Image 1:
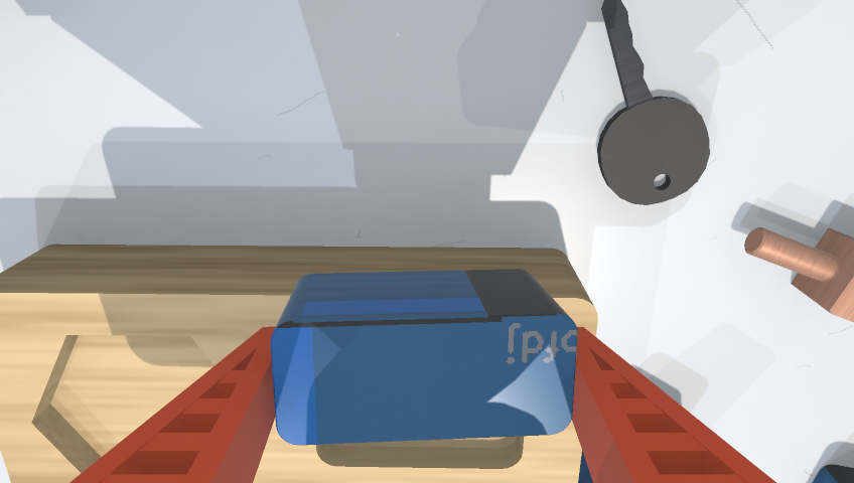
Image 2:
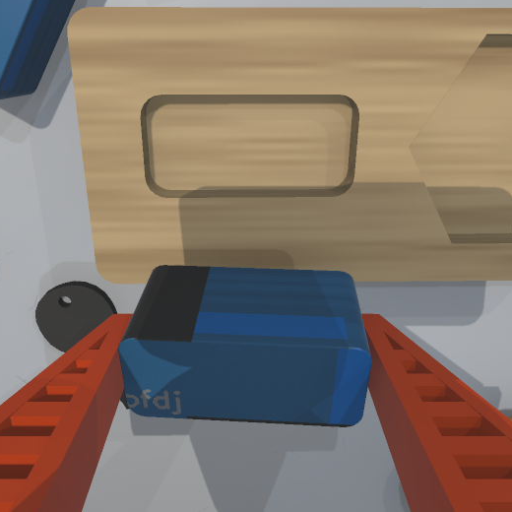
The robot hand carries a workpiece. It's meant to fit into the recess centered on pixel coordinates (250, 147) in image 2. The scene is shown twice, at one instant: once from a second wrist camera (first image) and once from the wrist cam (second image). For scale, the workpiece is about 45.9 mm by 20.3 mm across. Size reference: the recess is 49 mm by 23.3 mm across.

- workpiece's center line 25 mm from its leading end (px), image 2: [243, 383]
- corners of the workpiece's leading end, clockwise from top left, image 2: [149, 263], [355, 270], [346, 342], [158, 334]

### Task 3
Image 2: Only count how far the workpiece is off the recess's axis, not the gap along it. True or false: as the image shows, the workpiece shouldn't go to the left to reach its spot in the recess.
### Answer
True

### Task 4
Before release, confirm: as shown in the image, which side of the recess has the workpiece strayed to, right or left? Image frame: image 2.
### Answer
Left
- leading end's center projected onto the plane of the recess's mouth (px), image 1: [418, 295]
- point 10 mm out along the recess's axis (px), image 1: [417, 458]
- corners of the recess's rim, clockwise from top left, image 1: [310, 384], [527, 387], [521, 469], [317, 466]
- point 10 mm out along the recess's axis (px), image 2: [251, 156]
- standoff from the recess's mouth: 11.2 mm
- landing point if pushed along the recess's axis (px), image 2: [249, 283]
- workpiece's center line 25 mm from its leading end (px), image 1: [426, 379]
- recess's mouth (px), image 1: [419, 428]

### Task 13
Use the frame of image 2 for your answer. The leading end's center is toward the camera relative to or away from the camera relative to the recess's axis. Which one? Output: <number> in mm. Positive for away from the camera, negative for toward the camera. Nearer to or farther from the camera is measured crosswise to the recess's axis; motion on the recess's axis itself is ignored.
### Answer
+34.2

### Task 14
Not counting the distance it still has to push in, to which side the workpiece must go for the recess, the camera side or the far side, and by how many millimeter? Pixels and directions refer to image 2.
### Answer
To the camera side, 34.2 mm.

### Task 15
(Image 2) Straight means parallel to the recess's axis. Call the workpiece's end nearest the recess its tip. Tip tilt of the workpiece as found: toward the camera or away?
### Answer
As found, the tip is tilted 8° toward the camera.
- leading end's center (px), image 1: [417, 321]
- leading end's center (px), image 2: [251, 304]

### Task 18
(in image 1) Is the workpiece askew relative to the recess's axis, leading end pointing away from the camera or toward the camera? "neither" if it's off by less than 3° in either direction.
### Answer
away

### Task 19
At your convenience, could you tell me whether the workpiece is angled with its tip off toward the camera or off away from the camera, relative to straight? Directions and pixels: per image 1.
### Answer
Away
